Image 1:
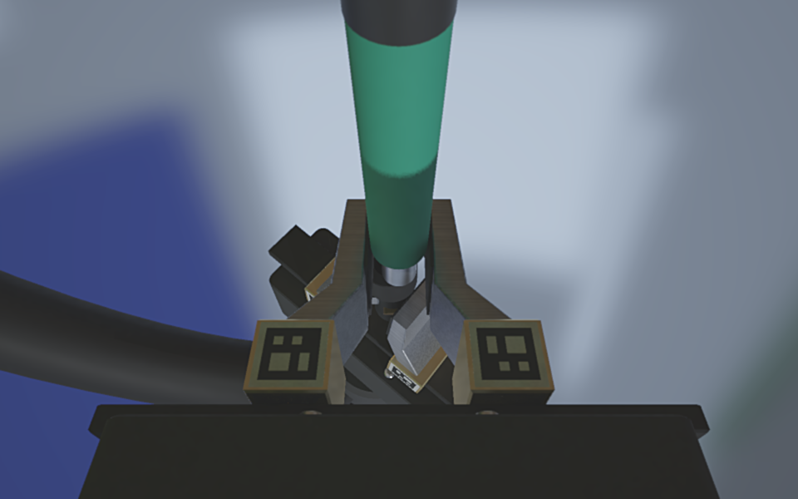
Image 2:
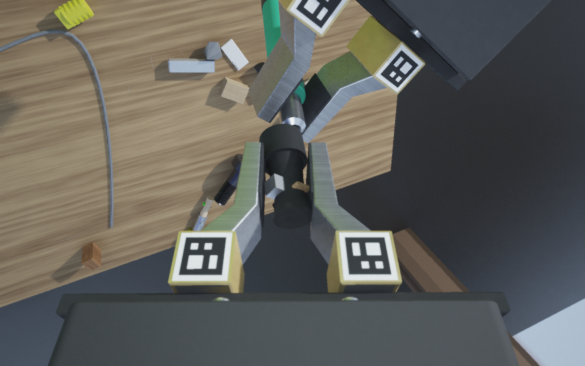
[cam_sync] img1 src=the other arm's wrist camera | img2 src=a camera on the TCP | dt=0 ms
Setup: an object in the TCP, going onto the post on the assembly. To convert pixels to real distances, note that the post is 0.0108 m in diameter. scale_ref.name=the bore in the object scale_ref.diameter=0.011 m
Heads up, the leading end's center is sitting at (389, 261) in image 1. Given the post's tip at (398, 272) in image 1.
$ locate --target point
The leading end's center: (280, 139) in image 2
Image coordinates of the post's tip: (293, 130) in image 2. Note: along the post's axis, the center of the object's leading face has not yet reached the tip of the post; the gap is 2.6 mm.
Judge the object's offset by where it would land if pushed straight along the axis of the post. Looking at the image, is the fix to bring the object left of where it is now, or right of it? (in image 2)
The fix is to bring it right.
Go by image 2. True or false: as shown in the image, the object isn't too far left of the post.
False
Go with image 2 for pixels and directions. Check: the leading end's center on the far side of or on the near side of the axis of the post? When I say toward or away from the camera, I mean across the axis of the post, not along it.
far side
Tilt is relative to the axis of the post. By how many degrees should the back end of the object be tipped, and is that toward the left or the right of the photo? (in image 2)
2°, toward the left.
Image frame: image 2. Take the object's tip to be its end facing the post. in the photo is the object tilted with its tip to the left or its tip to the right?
left
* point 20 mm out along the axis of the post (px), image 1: (398, 294)
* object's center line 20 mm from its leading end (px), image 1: (391, 284)
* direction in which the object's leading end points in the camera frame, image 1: [-0.03, -0.45, -0.89]
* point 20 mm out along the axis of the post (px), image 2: (298, 166)
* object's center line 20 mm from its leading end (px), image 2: (287, 176)
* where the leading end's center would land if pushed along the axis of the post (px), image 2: (280, 134)
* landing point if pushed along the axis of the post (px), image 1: (389, 257)
